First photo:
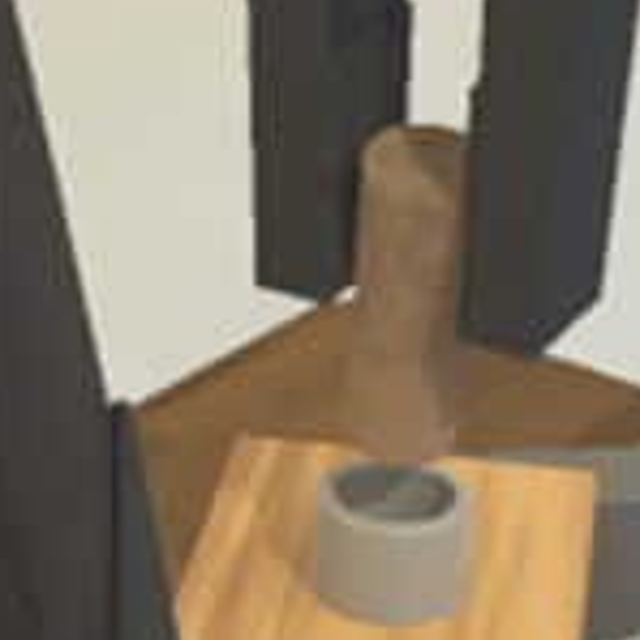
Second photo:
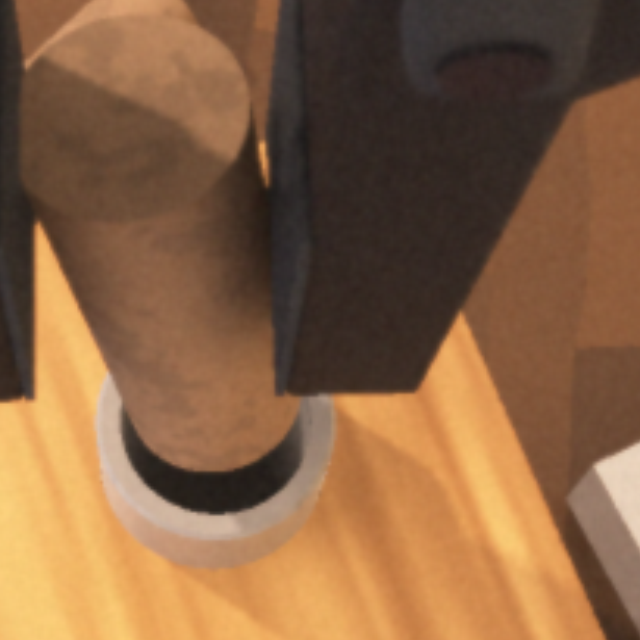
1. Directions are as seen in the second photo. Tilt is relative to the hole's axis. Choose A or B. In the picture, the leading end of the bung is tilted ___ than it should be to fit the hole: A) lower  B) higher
A
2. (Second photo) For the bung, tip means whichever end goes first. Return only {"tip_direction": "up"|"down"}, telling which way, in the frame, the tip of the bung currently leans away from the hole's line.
{"tip_direction": "down"}
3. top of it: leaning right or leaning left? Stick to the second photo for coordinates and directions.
left
